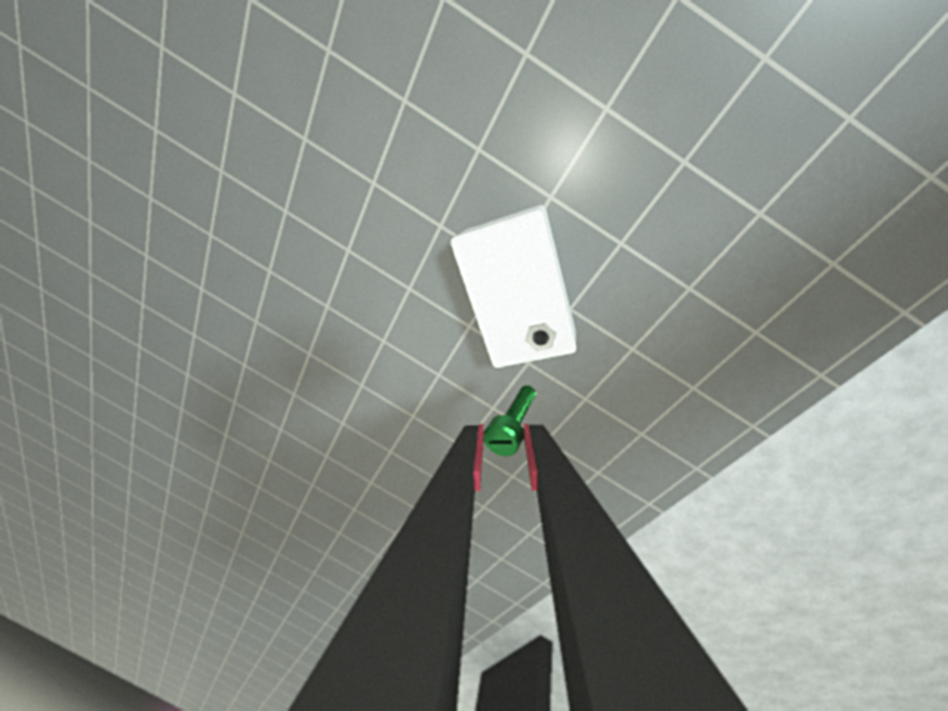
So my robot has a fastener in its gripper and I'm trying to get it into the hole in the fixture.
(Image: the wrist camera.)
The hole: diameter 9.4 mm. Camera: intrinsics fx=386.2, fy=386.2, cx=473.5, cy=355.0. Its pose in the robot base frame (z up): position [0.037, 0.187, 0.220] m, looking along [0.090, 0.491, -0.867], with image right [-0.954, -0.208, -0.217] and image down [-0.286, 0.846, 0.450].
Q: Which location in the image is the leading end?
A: (528, 391)

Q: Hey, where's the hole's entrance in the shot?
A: (540, 337)

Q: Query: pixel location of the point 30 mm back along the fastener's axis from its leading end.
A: (507, 428)

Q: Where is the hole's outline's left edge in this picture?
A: (531, 336)

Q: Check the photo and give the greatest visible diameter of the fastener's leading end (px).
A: 16 px

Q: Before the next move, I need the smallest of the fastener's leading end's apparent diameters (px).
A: 13 px

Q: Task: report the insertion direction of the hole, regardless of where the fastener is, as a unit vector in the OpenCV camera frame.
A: [0.22, -0.45, 0.87]

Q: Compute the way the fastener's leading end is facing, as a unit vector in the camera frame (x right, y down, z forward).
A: [0.39, -0.42, 0.82]

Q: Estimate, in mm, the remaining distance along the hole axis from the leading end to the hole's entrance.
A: 35.2 mm

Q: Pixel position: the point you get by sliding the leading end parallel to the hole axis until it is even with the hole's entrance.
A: (534, 358)

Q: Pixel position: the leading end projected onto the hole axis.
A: (535, 369)

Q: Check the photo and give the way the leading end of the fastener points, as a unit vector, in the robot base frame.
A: [-0.18, -0.04, -0.98]

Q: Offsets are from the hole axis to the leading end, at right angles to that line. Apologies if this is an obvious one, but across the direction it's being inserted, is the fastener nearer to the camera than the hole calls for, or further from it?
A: further

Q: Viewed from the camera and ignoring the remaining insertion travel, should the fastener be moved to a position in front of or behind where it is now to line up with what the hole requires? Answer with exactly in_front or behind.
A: in_front

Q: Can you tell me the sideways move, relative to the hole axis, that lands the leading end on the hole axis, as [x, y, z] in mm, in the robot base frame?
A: [0.2, -12.7, 0.0]

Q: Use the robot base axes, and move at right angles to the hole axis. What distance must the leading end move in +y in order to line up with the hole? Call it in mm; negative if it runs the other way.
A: -12.7

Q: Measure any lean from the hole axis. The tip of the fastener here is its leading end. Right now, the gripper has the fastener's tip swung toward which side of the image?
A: Right

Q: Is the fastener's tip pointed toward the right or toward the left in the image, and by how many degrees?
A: Toward the right, 10.6°
